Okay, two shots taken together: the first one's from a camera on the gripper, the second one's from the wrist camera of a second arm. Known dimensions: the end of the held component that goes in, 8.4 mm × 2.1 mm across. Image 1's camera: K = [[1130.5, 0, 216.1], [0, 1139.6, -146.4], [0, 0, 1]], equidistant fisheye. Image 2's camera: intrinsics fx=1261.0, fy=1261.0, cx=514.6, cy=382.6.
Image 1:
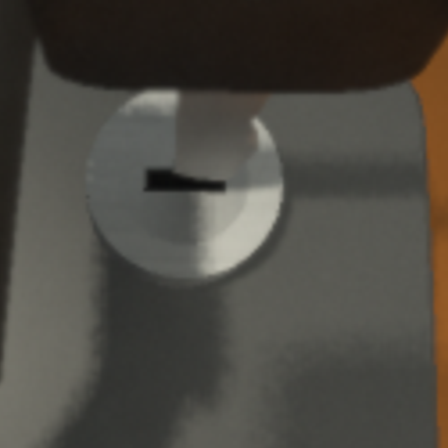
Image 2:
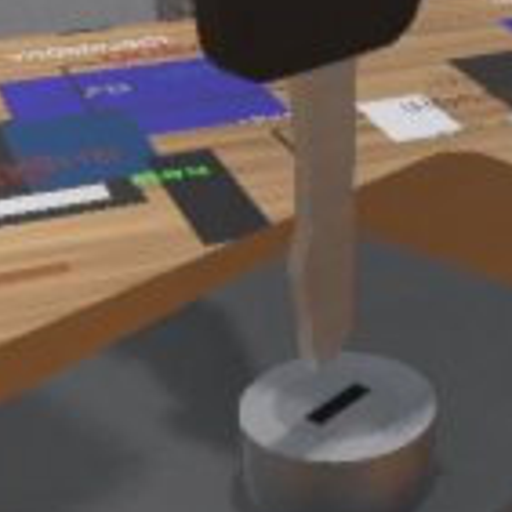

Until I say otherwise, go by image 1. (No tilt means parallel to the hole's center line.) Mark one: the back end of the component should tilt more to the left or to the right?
right
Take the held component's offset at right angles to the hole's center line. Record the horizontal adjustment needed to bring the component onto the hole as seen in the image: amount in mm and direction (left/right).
3 mm left
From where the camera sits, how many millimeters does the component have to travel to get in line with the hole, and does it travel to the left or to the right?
3 mm, to the left
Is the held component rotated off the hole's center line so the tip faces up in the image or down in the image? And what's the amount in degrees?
1° down
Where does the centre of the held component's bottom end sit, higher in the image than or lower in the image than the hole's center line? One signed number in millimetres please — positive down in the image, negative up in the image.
0
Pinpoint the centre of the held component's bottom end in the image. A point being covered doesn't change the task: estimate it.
[214, 170]
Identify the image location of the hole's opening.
[184, 180]
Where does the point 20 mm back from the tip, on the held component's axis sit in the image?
[223, 119]
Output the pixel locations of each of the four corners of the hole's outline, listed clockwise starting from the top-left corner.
[144, 167], [225, 169], [225, 192], [144, 190]
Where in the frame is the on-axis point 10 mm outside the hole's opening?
[191, 161]
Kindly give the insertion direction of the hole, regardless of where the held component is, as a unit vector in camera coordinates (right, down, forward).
[-0.10, 0.46, 0.88]
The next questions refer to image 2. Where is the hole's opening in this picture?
[338, 403]
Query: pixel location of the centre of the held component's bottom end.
[318, 363]
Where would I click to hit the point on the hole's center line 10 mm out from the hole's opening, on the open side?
[334, 327]
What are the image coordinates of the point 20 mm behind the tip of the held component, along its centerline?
[319, 191]
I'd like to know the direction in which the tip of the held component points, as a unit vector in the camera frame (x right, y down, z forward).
[-0.08, 0.85, 0.52]
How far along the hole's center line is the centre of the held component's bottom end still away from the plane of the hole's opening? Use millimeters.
7 mm
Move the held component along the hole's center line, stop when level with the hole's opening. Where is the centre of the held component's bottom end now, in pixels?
[321, 414]
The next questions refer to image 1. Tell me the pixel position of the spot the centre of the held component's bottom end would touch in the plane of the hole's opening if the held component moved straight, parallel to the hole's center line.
[208, 181]
